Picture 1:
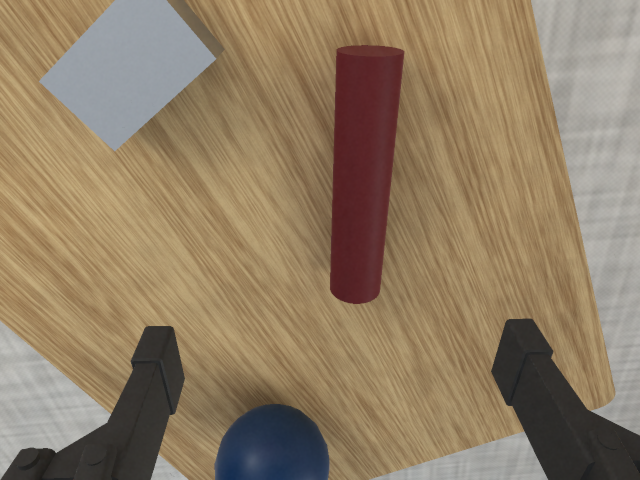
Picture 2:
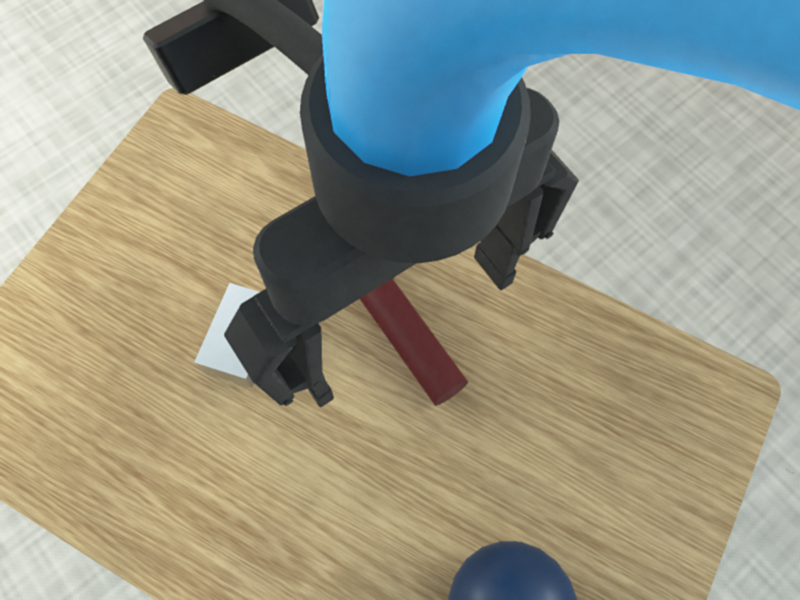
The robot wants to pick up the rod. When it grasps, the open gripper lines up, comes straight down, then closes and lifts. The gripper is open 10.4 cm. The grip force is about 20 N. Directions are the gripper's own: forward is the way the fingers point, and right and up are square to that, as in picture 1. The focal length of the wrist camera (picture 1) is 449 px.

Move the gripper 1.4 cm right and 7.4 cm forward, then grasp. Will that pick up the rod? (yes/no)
yes

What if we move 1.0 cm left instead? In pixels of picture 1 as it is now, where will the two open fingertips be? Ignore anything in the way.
[147, 354] and [466, 347]

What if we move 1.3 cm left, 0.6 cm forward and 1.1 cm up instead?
[137, 316] and [457, 310]

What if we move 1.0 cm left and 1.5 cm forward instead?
[159, 323] and [453, 317]

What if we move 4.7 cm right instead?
[325, 350] and [636, 343]

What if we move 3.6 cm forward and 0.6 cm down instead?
[202, 297] and [461, 293]

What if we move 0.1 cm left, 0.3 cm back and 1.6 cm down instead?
[182, 395] and [487, 387]
